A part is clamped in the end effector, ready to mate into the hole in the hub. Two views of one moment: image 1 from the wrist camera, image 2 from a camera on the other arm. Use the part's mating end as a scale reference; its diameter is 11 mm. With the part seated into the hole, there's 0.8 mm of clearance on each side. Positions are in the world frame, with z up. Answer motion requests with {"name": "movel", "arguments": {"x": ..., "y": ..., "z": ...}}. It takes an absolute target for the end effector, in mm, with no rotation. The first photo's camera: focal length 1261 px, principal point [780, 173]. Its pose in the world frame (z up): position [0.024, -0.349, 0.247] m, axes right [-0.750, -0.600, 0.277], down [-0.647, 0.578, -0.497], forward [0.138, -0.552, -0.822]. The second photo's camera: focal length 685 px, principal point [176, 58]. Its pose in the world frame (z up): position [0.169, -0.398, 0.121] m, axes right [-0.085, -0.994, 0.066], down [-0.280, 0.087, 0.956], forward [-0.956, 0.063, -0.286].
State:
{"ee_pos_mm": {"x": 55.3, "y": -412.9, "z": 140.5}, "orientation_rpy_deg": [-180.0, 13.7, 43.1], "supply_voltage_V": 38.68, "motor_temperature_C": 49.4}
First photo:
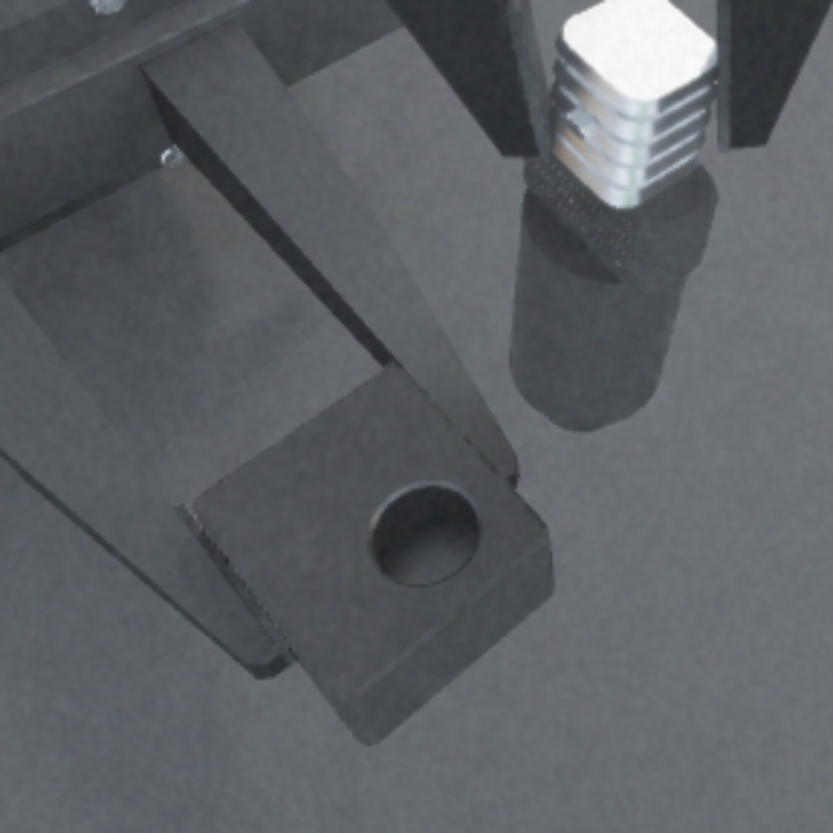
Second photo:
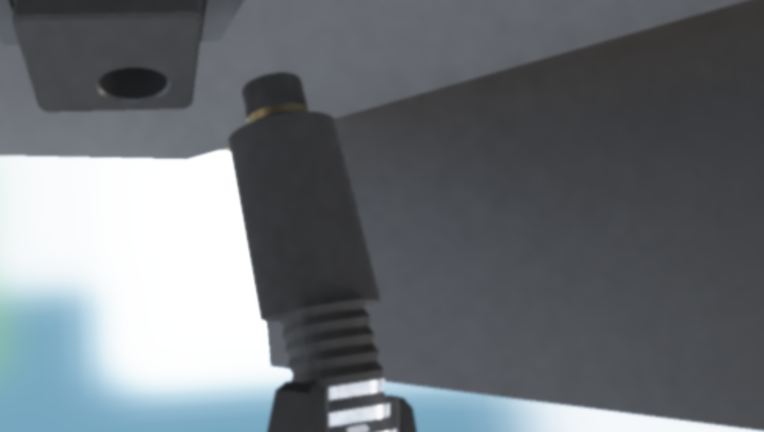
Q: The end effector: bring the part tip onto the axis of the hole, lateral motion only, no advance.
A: {"name": "movel", "arguments": {"x": 57.3, "y": -388.0, "z": 140.0}}
